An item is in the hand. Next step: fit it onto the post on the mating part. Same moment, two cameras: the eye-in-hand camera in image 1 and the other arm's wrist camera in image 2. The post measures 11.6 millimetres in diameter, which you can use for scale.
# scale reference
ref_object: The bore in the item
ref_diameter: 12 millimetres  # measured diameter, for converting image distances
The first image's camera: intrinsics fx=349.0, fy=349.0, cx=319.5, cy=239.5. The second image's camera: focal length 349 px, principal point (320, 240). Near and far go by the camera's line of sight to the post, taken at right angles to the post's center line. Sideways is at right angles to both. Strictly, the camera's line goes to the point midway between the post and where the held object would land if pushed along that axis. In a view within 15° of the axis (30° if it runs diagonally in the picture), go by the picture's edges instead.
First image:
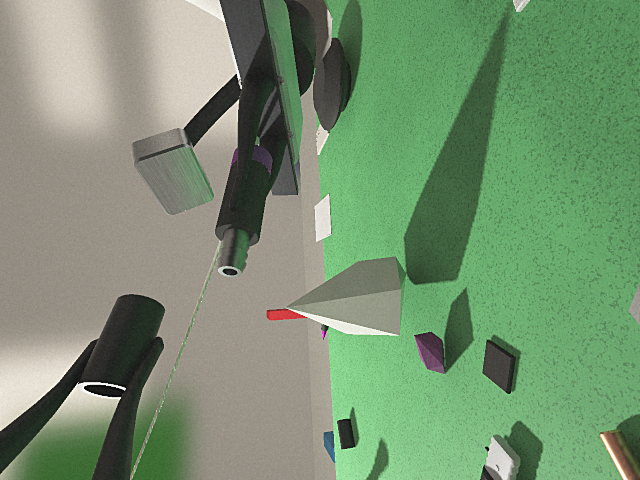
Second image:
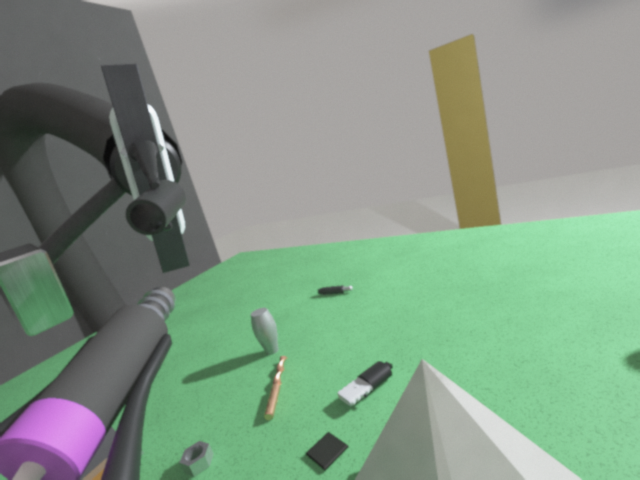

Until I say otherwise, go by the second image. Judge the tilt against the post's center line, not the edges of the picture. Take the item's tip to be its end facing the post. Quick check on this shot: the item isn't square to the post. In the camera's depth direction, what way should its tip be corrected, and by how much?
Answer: Away from the camera, 5.3°
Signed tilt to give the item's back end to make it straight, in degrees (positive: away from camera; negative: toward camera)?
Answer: -5.3°
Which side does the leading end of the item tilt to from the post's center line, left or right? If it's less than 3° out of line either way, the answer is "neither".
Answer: Right
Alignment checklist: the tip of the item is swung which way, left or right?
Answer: right
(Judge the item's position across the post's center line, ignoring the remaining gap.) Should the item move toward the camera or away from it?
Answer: away
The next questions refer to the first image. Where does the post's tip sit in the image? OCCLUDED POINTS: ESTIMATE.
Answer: (229, 271)
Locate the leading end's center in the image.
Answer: (141, 305)
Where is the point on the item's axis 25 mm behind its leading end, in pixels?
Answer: (111, 381)
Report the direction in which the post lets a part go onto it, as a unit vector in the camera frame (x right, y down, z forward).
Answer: [0.04, -0.83, 0.56]
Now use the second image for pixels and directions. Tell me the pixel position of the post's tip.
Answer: (163, 296)
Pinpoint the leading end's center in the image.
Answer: (145, 218)
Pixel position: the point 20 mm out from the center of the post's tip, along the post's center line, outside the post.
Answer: (184, 269)
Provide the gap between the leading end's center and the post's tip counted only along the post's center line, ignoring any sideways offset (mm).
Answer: 18.5 mm
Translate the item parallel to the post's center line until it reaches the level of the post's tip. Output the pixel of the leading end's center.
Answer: (119, 238)
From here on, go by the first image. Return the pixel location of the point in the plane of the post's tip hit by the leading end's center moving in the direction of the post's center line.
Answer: (157, 258)
